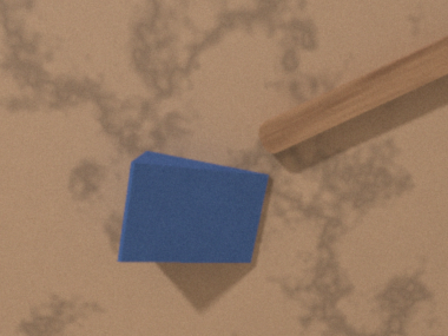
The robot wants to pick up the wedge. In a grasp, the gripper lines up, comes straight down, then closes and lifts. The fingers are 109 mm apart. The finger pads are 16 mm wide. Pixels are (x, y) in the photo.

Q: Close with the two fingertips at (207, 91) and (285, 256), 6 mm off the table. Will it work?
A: No.
